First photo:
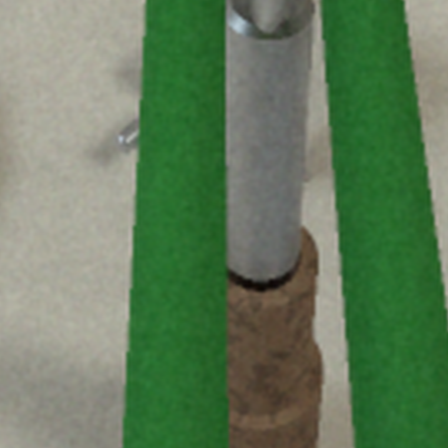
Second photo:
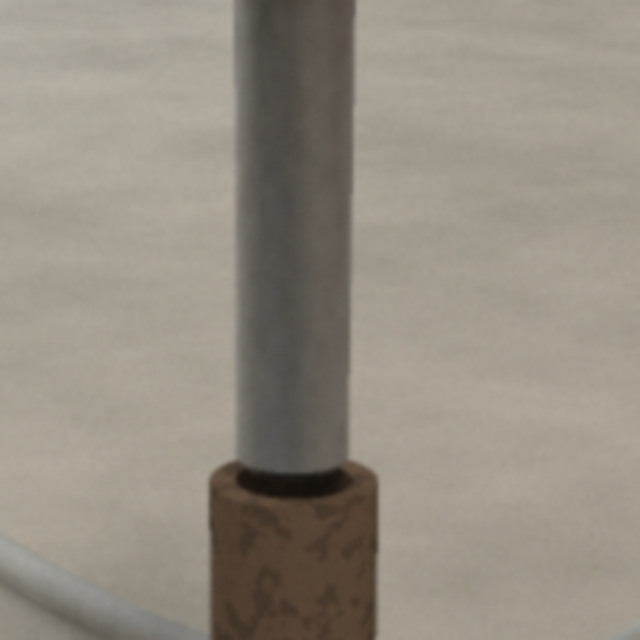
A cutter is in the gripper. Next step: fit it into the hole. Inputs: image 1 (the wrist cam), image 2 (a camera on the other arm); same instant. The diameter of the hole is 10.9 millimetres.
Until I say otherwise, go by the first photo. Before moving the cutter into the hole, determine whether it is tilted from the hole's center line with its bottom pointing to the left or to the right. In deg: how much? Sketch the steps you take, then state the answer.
Bottom at (259, 251)
30 mm back along its center line: (264, 97)
If it were straight, that would be at (265, 98)
The difference has a component of 0.2 px to the left
At about 8.49 px/mm, that's 0.2 / 8.49 = 0.0 mm
Its top leans asin(0.0 / 30) = 0° that way
Answer: 0°

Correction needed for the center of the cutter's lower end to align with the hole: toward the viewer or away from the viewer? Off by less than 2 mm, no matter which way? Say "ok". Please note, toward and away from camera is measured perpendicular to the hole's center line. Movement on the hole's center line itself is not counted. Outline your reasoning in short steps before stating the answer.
The first photo: bottom at (259, 251), hole at (259, 256)
The second photo: bottom at (292, 465), hole at (294, 479)
Let g be the gap along the axis, d the offset away from the first photo's camera, and s the offset to the right in the first photo
s ≈ 0.0 mm
In the first photo it looks 0.7 mm out along the axis: 0.59 g + 0.81 d = 0.7
In the second photo it looks 1.3 mm out along the axis: 0.94 g + 0.13 d - 0.3 s = 1.3
Solving: g = 1.4 mm, d = -0.2 mm
Answer: ok

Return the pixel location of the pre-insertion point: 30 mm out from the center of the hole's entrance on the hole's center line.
(264, 104)

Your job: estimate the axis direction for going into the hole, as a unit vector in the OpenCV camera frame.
[0.00, 0.74, 0.67]

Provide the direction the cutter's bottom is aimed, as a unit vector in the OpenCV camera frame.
[0.00, 0.75, 0.67]

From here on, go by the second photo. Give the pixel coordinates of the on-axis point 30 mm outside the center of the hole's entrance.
(295, 157)

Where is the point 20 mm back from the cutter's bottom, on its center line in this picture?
(293, 253)

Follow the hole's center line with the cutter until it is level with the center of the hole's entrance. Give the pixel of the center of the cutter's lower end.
(292, 480)

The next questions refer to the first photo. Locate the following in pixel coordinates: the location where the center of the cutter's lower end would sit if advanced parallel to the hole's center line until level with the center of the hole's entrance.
(259, 258)

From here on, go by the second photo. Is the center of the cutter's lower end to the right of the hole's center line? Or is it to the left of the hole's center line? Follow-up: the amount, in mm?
Left, 0.2 mm
